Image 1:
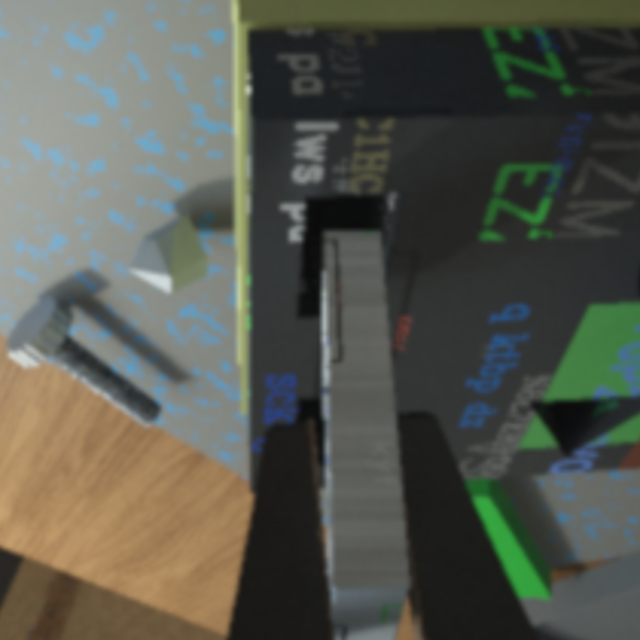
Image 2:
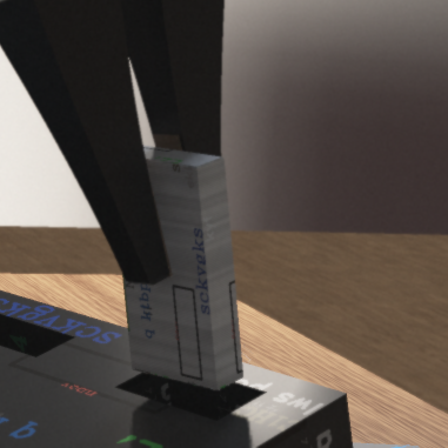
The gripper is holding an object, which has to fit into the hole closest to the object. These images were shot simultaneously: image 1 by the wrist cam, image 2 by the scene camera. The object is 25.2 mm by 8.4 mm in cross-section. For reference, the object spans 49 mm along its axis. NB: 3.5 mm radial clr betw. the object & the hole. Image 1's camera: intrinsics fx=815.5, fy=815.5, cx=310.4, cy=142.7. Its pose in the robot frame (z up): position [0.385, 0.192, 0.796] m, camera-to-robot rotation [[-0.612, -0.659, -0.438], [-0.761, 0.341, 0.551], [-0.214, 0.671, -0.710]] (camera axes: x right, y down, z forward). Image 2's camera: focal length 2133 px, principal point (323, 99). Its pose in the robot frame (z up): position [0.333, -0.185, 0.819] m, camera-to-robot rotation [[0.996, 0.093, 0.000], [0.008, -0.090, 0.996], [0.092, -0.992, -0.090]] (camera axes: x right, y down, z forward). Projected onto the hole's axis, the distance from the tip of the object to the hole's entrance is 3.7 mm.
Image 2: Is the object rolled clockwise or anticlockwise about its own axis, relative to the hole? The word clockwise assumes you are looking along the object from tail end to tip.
anticlockwise

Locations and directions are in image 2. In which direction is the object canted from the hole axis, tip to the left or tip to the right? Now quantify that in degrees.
left, 3°

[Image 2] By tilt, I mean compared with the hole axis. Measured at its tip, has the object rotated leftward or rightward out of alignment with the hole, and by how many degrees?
Leftward, 3°

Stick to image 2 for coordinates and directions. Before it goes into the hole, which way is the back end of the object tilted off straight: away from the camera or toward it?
The back end is tilted 4° away from the camera.

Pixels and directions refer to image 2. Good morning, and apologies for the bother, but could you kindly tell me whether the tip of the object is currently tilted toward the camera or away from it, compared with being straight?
Toward
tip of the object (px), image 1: (349, 279)
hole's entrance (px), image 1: (346, 261)
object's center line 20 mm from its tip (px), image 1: (355, 394)
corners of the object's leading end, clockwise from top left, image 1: (324, 230), (380, 230), (372, 321), (323, 322)
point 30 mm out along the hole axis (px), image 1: (372, 434)
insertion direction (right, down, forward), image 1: [-0.09, -0.70, 0.71]
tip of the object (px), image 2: (187, 374)
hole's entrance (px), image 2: (189, 389)
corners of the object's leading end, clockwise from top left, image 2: (132, 370), (158, 358), (243, 378), (217, 391)
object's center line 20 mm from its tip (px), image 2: (178, 286)
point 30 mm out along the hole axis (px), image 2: (171, 261)
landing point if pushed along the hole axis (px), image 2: (189, 389)
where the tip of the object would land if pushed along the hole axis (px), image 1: (347, 260)
